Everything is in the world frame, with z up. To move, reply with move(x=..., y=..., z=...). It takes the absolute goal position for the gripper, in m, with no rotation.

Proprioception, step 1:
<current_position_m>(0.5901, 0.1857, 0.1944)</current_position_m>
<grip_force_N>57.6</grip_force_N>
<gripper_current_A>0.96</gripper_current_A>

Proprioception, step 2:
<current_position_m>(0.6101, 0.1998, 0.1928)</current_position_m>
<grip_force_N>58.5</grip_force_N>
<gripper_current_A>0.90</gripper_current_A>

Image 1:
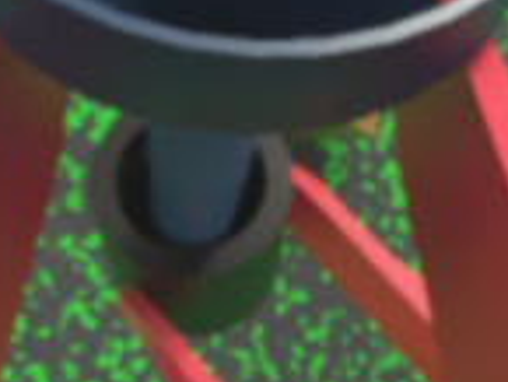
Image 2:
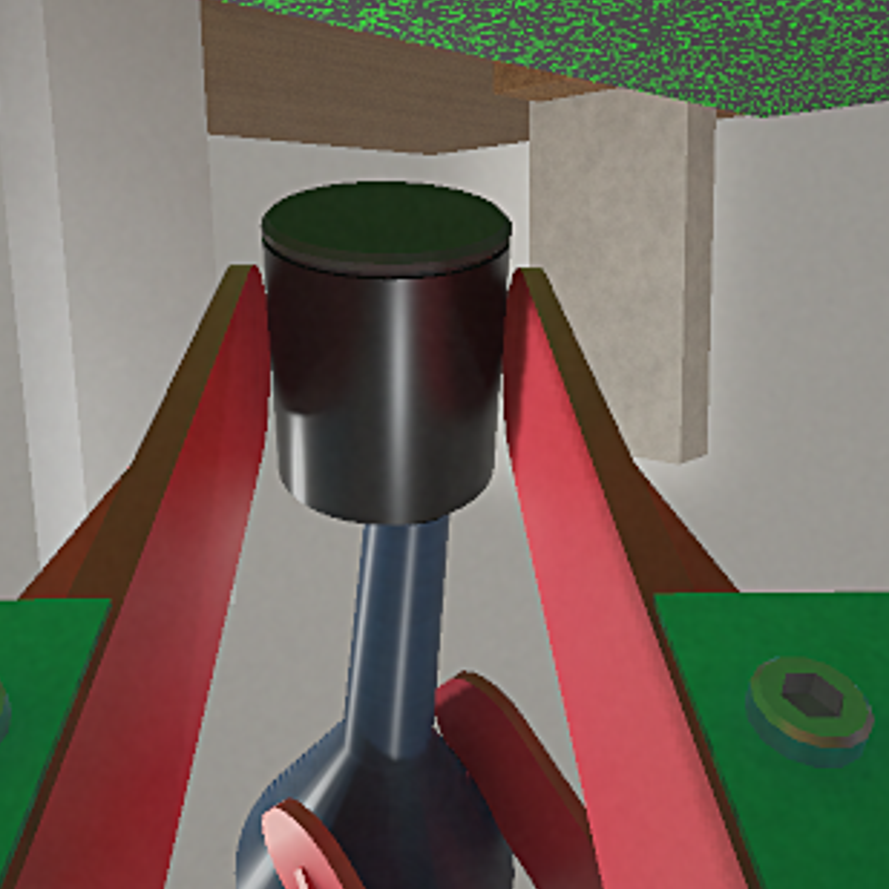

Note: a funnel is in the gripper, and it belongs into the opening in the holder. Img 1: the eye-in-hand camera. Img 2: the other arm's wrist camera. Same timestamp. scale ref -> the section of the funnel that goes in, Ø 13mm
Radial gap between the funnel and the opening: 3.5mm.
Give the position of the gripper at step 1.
(0.5901, 0.1857, 0.1944)

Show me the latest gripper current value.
0.90 A
